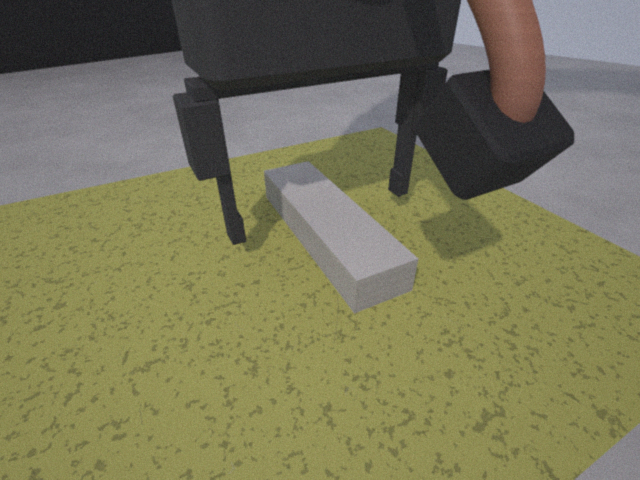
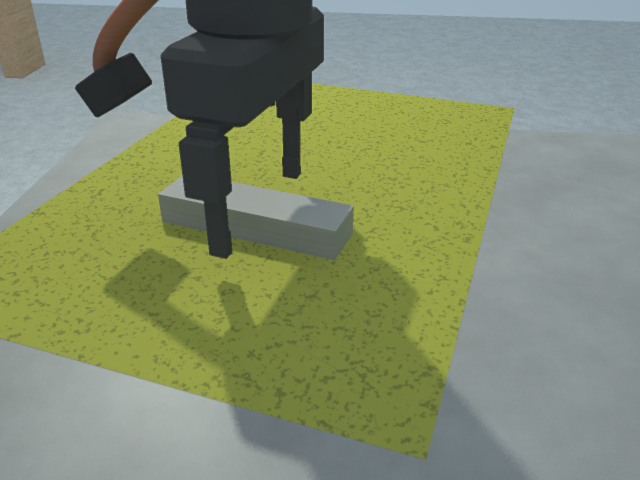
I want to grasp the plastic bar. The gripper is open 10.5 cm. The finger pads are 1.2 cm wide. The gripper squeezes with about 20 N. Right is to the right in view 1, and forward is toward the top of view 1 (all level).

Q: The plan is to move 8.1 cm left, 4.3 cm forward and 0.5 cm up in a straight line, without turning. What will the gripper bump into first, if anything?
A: The plastic bar
